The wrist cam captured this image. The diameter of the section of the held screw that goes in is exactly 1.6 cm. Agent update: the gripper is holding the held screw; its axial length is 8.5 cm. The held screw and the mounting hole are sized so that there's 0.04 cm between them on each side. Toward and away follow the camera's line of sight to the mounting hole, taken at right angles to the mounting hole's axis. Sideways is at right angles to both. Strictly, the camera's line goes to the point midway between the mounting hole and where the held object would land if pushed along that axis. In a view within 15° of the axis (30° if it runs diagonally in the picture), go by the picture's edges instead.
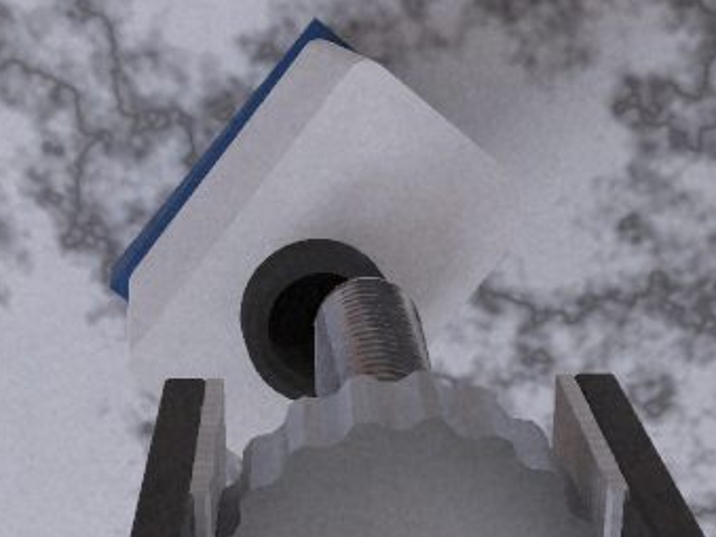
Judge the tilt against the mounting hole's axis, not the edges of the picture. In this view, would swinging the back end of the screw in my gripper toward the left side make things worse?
Yes

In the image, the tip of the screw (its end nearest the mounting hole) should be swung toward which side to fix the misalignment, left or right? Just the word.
left

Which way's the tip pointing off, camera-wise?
Toward the camera.

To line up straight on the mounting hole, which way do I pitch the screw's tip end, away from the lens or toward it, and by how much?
Away from the lens, 2°
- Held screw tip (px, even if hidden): (367, 326)
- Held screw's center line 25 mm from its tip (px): (375, 385)
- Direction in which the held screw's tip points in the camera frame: [0.00, -0.39, 0.92]

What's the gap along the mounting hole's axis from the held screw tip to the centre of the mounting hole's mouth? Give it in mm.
Hard to tell when looking along the axis: roughly 6 to 30 mm. A look from the side would settle it.
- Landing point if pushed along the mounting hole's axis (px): (358, 312)
